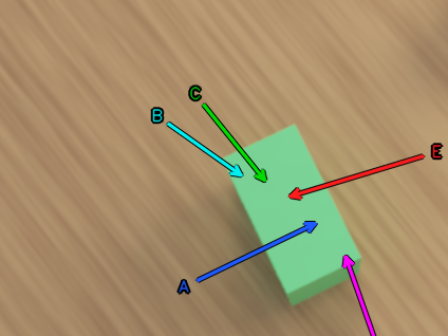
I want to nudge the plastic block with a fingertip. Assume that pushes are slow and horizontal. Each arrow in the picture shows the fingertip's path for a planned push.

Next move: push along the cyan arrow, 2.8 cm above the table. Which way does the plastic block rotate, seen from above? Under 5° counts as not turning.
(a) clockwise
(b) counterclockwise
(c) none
c
